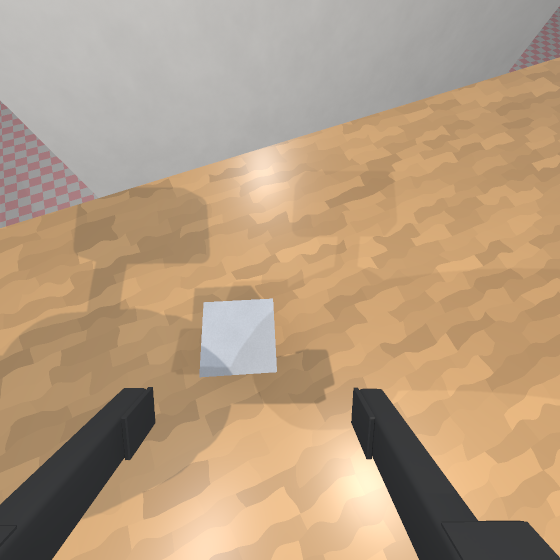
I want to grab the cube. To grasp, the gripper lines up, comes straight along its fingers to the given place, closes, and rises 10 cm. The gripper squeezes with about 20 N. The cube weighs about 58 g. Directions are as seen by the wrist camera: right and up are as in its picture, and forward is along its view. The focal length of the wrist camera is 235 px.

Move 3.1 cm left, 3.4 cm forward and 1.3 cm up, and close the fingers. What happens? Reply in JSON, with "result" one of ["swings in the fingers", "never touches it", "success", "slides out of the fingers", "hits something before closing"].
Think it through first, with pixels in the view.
Open fingertips: [135, 356] and [288, 357]
Their height above the table: 1.2 cm
Way in: clear.
The fingers overlap it by 3.0 cm from their tips.
Width at the pads: 4.1 cm
Once gripped, the pads press on it head-on.
Weight: about 58 g
Center of mass: [243, 340]
The pads can hold that.
Answer: {"result": "success"}

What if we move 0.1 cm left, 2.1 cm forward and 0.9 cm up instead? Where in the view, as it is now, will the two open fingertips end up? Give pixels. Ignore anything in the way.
[172, 370] and [339, 370]

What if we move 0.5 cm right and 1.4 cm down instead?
[165, 433] and [362, 433]

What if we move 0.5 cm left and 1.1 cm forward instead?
[157, 393] and [337, 393]
